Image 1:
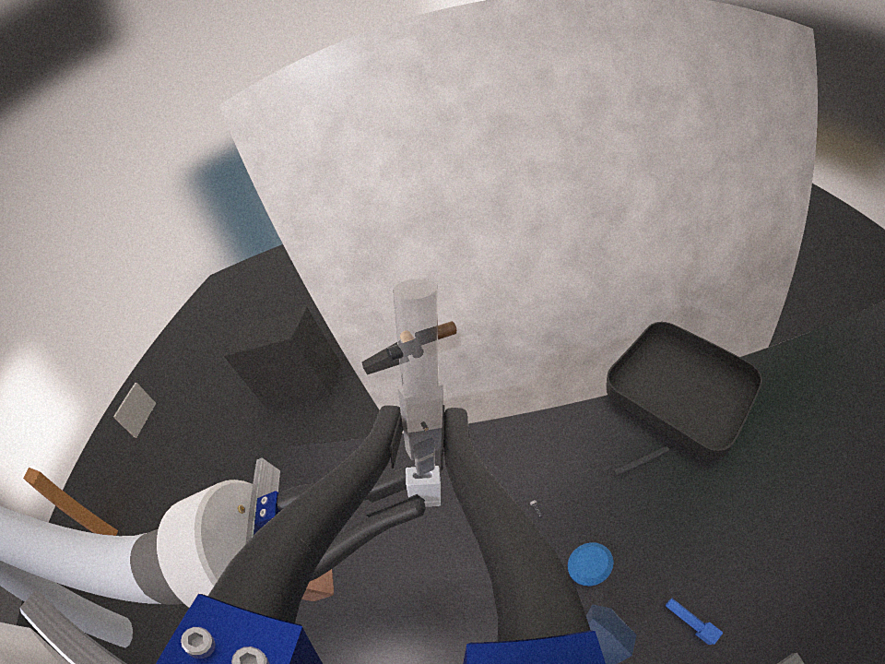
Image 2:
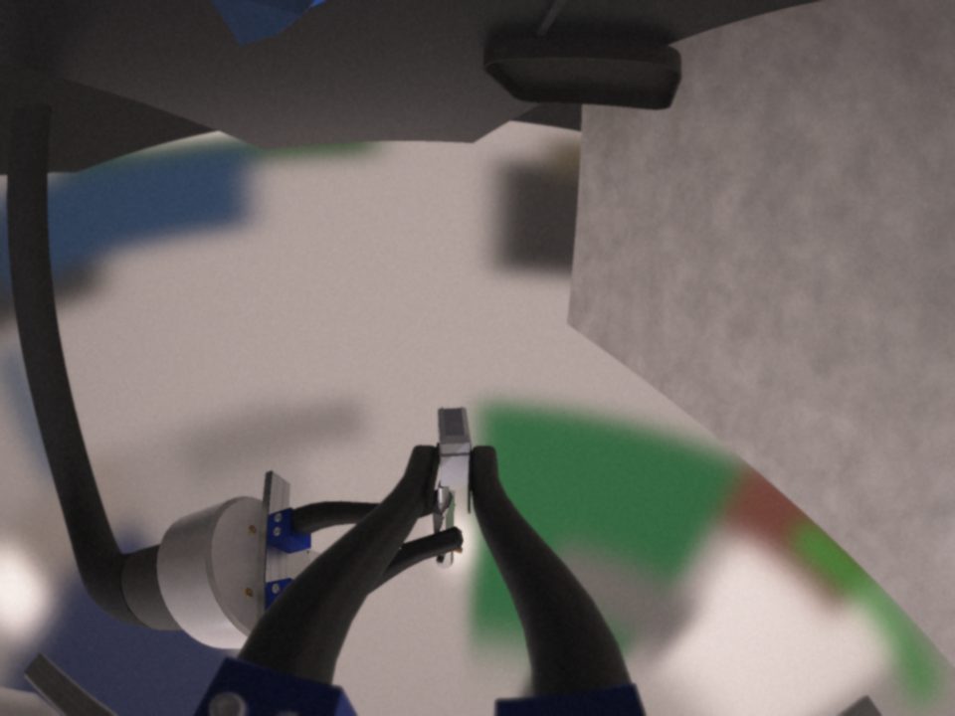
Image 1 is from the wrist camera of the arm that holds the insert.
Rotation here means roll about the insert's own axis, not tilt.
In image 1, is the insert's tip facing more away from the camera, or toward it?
Away

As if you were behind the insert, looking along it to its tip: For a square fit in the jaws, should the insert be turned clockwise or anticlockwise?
Clockwise

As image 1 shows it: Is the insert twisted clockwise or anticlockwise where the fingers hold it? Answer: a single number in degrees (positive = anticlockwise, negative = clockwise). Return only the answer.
30
